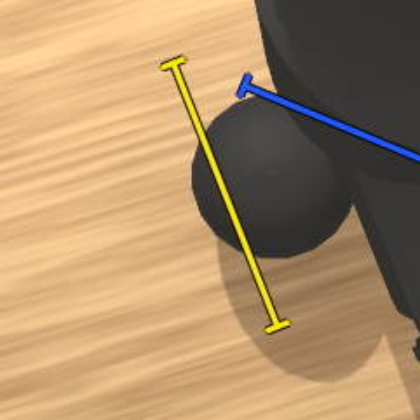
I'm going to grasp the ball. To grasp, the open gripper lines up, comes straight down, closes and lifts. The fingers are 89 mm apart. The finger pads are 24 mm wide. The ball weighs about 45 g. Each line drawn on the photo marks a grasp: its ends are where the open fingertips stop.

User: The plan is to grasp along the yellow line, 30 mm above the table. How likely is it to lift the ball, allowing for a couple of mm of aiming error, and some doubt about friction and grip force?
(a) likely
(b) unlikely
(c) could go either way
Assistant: a
